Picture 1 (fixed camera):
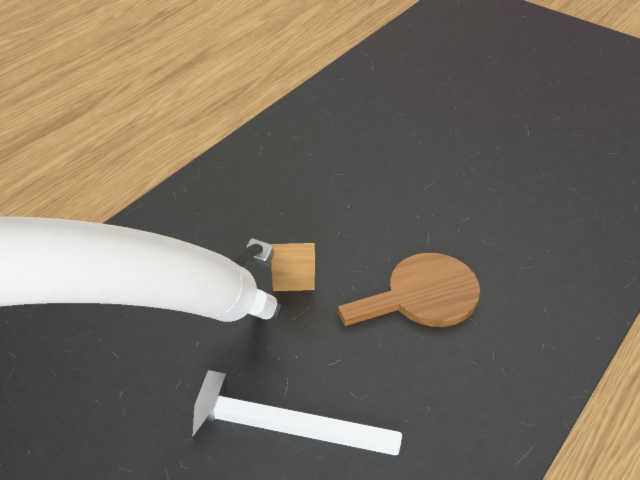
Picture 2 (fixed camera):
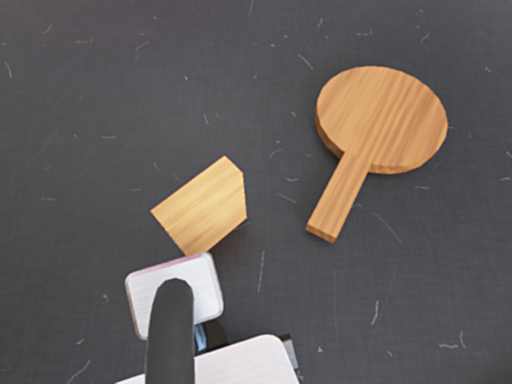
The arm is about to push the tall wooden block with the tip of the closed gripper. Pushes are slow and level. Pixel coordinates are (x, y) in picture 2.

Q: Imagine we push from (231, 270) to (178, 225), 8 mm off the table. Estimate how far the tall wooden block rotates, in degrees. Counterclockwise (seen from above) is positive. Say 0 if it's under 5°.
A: -61
